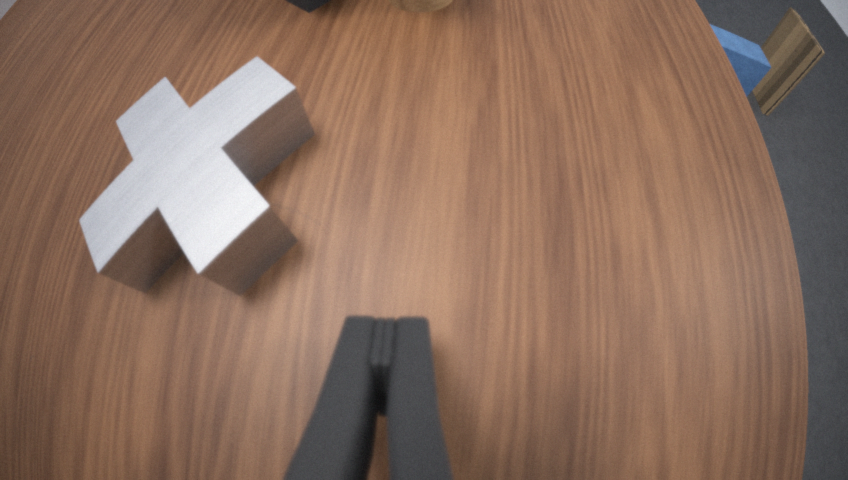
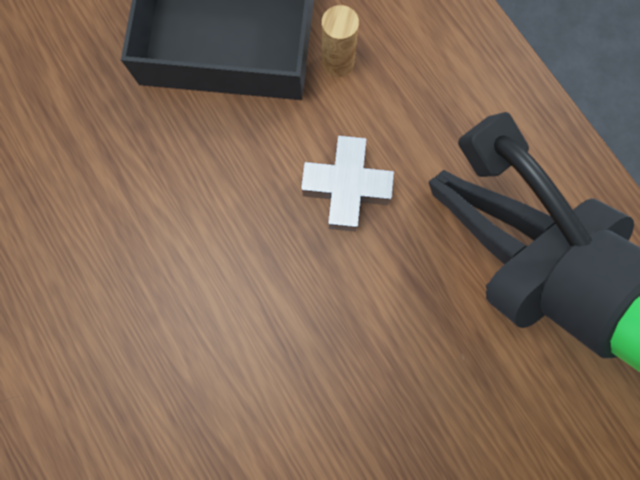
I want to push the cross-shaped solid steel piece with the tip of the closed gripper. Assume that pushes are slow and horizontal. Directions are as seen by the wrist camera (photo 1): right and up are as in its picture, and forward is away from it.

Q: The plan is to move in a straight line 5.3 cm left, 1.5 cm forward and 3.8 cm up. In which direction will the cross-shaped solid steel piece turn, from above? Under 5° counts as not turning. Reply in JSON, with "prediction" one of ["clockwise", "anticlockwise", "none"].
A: {"prediction": "none"}

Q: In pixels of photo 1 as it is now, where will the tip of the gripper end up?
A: [223, 203]
